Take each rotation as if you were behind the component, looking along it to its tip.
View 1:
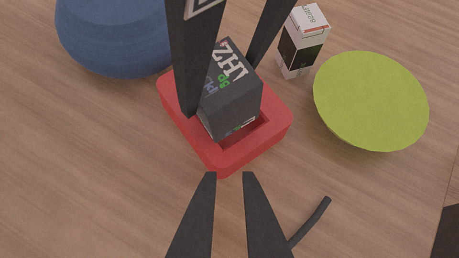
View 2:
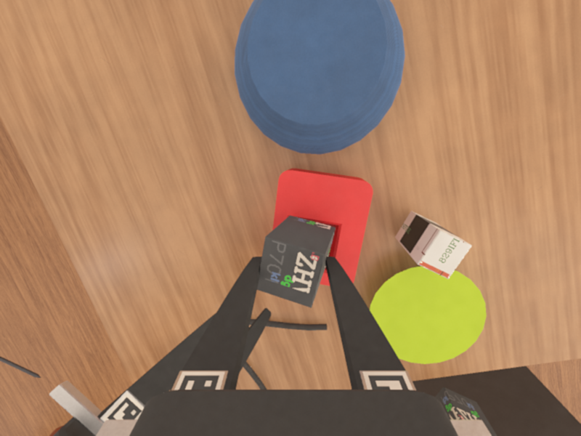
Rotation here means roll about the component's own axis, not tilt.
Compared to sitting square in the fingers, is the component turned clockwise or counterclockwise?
Clockwise
